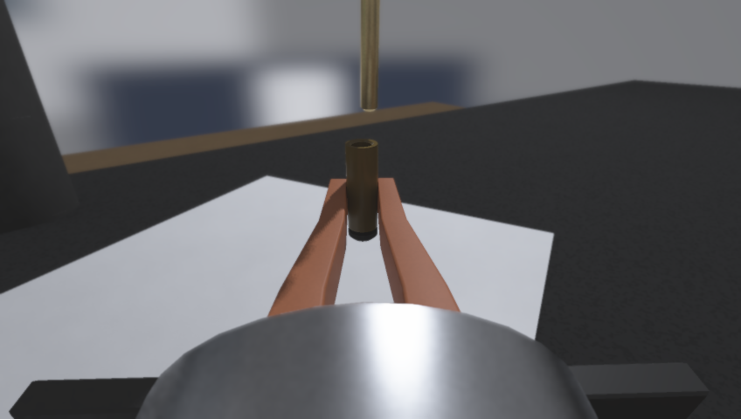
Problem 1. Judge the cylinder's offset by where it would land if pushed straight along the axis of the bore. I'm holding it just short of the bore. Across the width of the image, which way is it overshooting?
To the right.
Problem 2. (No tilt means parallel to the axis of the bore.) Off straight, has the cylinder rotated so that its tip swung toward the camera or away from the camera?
Away from the camera
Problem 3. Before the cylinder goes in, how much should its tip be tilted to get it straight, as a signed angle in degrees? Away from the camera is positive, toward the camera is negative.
-4°
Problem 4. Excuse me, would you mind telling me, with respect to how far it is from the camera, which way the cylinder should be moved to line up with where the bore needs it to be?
Nearer the camera
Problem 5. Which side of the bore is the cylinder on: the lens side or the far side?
the far side
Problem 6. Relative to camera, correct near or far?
Near
